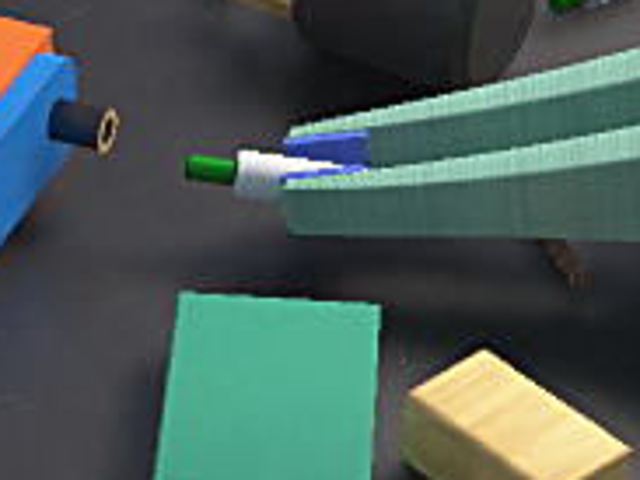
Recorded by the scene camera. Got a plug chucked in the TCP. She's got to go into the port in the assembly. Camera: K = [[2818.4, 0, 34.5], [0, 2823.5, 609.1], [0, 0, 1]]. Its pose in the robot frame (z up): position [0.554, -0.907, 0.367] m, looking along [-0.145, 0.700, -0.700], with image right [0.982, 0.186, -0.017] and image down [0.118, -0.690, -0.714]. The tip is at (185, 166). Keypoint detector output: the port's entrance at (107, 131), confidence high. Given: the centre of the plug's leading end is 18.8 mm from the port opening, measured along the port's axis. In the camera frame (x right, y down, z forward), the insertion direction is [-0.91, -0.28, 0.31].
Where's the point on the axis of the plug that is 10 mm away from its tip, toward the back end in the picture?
(232, 172)
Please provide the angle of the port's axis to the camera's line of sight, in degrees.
70.8
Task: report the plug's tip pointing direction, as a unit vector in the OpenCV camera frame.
[-0.99, -0.15, 0.02]
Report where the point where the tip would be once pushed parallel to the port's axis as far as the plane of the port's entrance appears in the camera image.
(103, 145)
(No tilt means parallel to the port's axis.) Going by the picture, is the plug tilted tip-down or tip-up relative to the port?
tip-down
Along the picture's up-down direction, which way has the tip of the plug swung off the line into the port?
Downward
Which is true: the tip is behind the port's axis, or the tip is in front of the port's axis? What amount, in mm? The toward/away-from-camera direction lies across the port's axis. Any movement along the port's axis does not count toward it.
Hard to tell from this view: probably between 8.0 mm in front and 2.0 mm behind. A closer look or another angle would help.
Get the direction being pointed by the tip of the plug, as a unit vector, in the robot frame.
[-0.99, -0.07, 0.11]
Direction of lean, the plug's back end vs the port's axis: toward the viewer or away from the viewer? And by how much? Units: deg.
Can't tell exactly from this view: probably between 3.0 deg away and 31.0 deg away. A closer look or another angle would help.
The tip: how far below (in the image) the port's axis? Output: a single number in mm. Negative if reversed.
3.0
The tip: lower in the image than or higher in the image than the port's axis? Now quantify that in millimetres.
3.0 mm lower
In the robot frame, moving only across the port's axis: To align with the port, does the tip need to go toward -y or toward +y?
+y
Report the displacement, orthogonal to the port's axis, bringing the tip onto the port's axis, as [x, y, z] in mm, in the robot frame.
[0.5, 2.1, 2.2]
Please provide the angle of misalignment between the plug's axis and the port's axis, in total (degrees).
18.9
